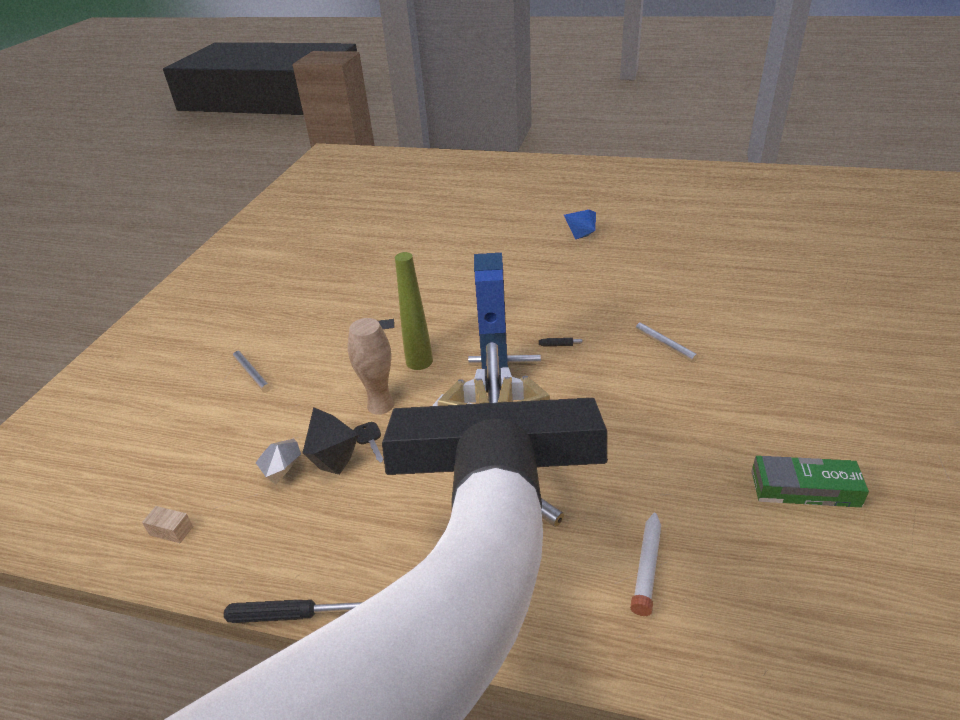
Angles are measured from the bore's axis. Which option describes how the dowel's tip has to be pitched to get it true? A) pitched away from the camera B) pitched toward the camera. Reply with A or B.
A
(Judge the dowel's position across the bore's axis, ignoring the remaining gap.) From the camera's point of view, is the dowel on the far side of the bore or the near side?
The far side
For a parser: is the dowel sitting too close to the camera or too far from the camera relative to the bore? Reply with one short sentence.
It is too far from the camera.
